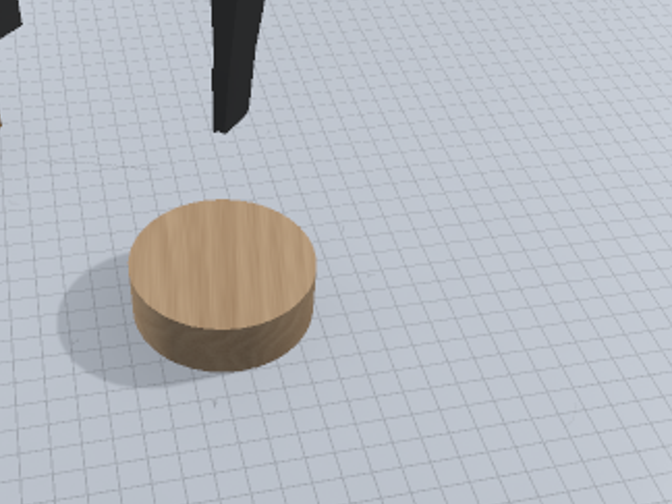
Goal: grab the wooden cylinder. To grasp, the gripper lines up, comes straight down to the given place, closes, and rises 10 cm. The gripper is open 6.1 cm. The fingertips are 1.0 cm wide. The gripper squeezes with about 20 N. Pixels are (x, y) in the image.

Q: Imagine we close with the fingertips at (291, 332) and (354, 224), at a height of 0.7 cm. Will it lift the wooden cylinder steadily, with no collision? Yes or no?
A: No
